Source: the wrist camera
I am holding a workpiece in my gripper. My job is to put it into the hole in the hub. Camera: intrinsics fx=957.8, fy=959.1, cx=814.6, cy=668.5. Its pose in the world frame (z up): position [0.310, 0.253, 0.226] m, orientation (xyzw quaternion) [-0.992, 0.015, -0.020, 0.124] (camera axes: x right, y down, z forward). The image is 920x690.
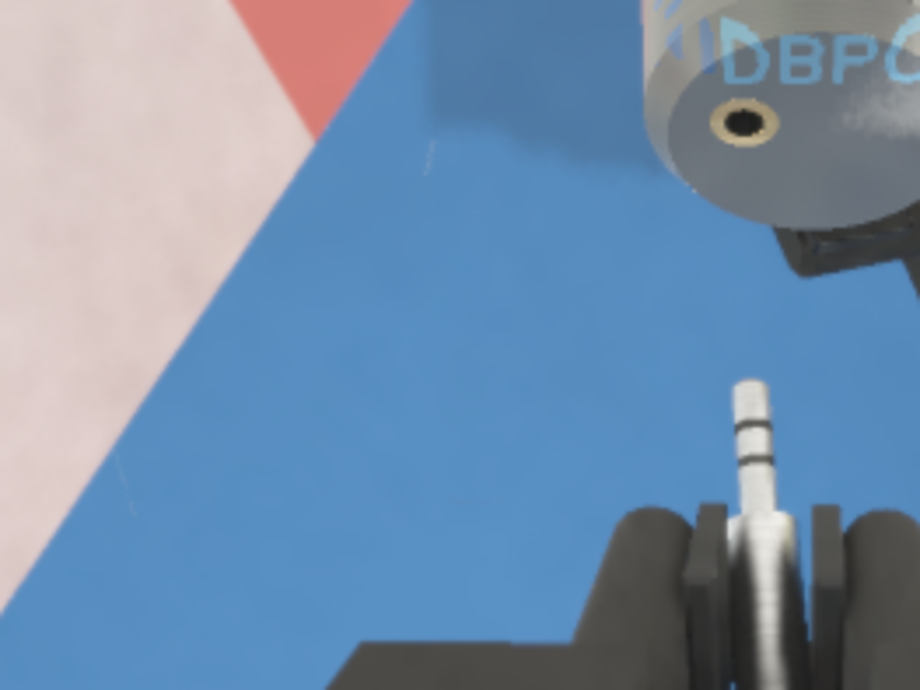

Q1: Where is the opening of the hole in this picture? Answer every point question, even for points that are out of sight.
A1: (744, 123)
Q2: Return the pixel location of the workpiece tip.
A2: (750, 384)
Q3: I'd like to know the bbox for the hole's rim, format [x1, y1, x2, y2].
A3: [723, 108, 764, 136]
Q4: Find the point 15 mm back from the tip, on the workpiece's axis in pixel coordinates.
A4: (761, 535)
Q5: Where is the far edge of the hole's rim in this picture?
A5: (744, 136)
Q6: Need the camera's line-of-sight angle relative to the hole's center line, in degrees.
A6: 54
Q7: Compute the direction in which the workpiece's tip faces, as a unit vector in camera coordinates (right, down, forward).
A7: [-0.08, -0.98, 0.18]
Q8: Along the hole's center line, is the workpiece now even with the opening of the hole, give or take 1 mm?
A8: No
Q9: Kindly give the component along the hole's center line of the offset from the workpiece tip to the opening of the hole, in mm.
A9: 30
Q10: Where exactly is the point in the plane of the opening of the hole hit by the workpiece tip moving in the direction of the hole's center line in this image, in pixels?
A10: (743, 95)
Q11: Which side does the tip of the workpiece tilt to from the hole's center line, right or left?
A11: Left
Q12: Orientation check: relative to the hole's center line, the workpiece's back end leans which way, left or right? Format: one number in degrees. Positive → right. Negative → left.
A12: 3
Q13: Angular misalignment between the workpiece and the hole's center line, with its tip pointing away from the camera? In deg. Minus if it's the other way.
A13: 4
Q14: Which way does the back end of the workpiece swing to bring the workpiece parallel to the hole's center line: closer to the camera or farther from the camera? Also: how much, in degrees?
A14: 4 degrees farther
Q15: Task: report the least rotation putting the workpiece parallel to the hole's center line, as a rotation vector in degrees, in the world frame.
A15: [4, 0, -3]
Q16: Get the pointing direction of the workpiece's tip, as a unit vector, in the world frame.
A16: [-0.05, 1.00, 0.06]
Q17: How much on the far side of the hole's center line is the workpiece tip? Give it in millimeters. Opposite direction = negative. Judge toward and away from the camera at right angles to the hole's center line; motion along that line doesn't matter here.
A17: -4
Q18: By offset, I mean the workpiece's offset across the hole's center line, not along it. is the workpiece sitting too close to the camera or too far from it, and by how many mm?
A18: too close to the camera, 4 mm
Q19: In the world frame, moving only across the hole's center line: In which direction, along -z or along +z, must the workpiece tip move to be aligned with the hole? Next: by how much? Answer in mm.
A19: 4 mm -z
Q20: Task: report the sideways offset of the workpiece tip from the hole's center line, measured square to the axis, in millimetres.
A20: 4
